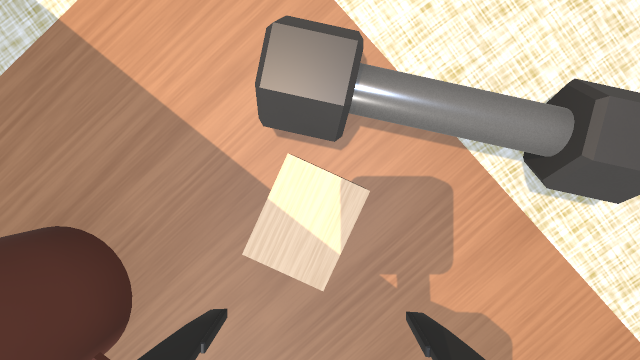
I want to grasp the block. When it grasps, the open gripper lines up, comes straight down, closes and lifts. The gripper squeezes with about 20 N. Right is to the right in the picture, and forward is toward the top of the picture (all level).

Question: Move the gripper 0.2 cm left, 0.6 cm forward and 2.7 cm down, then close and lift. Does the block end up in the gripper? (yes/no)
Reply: no

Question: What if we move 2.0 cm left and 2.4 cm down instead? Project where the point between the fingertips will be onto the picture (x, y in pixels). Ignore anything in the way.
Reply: [279, 293]
